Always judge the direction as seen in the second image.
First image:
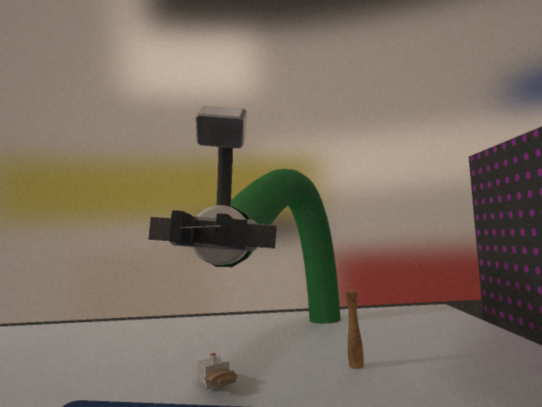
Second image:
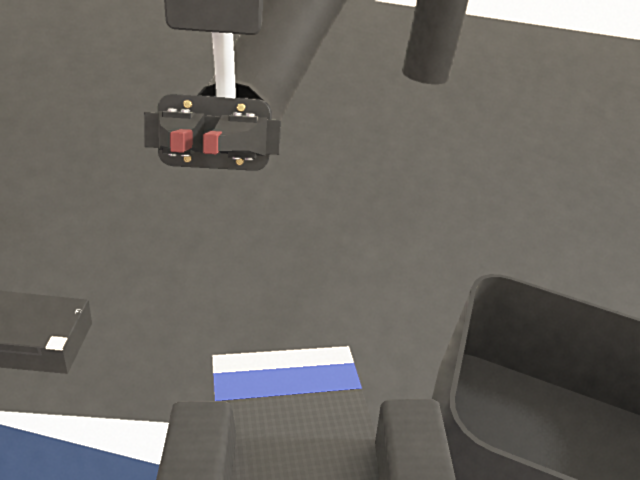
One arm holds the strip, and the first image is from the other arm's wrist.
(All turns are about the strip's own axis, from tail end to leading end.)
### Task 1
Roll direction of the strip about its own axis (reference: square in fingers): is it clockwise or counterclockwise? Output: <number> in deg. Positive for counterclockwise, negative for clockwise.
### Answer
-7

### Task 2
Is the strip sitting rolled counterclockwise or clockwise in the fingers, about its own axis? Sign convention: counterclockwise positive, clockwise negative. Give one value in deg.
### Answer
-7
